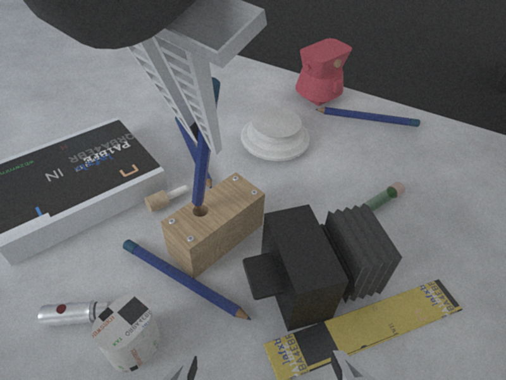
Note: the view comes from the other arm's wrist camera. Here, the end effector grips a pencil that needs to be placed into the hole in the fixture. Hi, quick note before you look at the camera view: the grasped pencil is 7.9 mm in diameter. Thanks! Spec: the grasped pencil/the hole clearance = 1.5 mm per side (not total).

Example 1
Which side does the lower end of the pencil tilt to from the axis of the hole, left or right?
Left
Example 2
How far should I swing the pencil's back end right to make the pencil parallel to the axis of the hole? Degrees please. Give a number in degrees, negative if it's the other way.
-7
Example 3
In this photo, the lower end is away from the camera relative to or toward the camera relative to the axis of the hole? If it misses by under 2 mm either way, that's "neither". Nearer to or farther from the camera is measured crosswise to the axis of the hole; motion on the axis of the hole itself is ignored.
neither
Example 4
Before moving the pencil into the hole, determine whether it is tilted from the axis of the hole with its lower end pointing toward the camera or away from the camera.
Away
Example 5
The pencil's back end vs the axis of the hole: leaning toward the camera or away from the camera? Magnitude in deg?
8 degrees toward
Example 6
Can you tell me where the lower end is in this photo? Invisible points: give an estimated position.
[196, 209]
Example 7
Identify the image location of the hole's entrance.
[200, 210]
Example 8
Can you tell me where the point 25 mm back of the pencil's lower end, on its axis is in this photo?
[199, 188]
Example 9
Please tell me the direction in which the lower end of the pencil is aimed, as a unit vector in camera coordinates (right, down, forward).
[-0.18, 0.58, 0.79]
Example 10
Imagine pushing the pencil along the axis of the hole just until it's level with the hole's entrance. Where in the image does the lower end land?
[196, 209]
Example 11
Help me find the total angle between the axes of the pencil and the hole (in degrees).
11
